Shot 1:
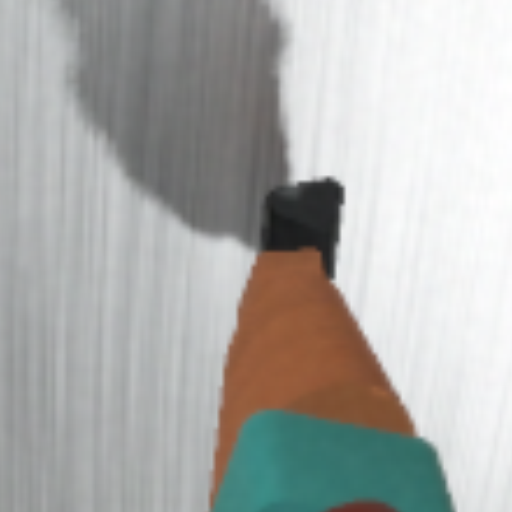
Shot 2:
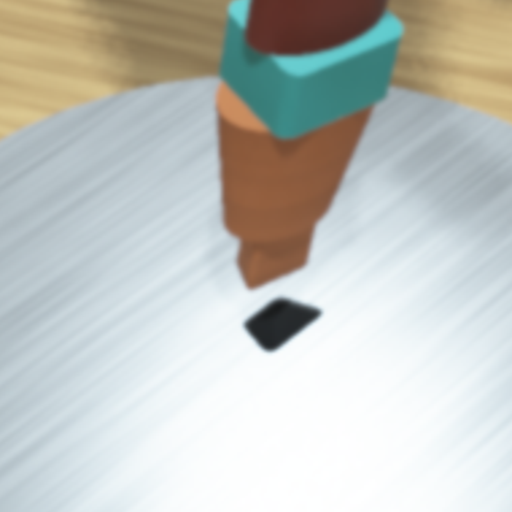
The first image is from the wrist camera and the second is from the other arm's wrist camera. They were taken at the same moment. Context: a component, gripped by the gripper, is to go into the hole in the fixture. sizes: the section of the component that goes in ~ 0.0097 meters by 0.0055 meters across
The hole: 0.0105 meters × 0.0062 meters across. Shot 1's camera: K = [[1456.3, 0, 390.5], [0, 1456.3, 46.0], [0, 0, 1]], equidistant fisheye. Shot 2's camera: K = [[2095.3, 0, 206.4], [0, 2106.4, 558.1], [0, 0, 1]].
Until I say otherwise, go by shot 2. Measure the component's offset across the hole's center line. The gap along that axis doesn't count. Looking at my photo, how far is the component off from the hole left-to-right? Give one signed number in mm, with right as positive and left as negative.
-1.9 mm
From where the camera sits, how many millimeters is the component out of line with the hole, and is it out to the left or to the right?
1.9 mm, to the left
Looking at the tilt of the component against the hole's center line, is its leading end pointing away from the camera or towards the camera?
Away
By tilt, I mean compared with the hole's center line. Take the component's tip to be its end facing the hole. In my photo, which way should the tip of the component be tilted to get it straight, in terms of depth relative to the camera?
Toward the camera
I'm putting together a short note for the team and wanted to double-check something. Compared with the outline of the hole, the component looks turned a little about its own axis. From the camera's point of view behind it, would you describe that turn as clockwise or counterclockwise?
Clockwise
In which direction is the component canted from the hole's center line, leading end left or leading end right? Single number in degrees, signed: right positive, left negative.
-6.5
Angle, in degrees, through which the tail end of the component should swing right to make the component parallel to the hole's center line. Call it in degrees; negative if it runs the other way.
-6.5
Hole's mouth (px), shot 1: (300, 231)
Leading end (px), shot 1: (275, 289)
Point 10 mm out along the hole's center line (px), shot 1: (294, 285)
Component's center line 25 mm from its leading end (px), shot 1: (303, 466)
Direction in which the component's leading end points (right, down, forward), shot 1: [-0.15, -0.36, 0.92]
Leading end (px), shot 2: (266, 266)
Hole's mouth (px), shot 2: (279, 321)
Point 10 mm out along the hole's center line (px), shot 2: (281, 263)
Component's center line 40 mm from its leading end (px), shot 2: (315, 22)
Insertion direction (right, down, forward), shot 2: [-0.01, 0.66, 0.75]
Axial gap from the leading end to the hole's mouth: 9.3 mm
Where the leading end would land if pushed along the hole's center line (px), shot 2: (264, 320)
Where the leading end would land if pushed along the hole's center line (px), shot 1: (282, 239)
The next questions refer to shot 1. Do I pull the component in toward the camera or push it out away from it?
Pull it in toward the camera, 1.1 mm.
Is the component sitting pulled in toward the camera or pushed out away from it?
Pushed out away from the camera, 1.1 mm.
